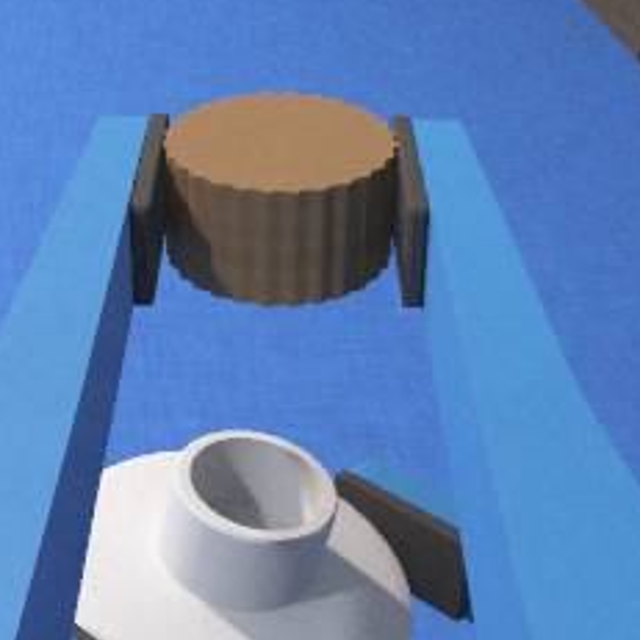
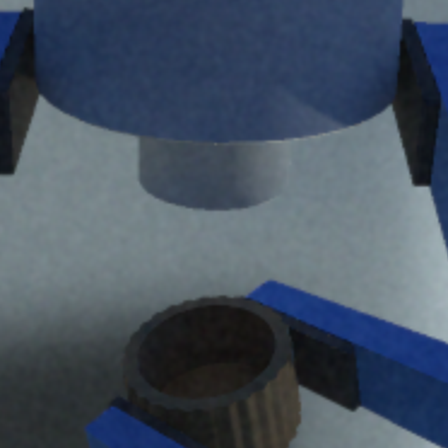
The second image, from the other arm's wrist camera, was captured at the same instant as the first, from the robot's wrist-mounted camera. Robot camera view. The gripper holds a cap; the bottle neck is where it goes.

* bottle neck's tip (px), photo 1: (257, 482)
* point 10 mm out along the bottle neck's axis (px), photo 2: (212, 243)
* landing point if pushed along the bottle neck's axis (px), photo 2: (211, 163)
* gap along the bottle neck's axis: 0.0317 m
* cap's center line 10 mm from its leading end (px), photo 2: (215, 397)
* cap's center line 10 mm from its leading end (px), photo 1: (280, 173)
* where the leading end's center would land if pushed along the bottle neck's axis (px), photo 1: (224, 452)
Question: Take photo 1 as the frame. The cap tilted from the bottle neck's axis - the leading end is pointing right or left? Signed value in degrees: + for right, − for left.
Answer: 12.3
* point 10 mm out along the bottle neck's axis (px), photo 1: (275, 420)
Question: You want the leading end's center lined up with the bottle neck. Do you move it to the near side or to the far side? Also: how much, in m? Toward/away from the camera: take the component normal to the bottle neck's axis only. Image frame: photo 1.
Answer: 0.0041 m to the near side
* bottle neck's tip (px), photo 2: (213, 180)
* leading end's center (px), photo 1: (279, 246)
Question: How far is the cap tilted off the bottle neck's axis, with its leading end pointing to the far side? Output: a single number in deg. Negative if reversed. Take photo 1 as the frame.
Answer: 3.0
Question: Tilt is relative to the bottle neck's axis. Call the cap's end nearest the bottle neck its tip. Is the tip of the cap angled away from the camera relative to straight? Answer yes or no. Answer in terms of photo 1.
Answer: yes
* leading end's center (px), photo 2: (206, 349)
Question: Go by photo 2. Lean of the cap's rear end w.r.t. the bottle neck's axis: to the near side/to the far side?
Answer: far side
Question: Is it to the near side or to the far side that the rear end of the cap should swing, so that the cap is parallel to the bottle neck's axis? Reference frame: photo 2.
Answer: near side
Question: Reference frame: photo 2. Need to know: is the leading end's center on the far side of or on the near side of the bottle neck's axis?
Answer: far side
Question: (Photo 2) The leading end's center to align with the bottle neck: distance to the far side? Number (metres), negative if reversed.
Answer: -0.0066
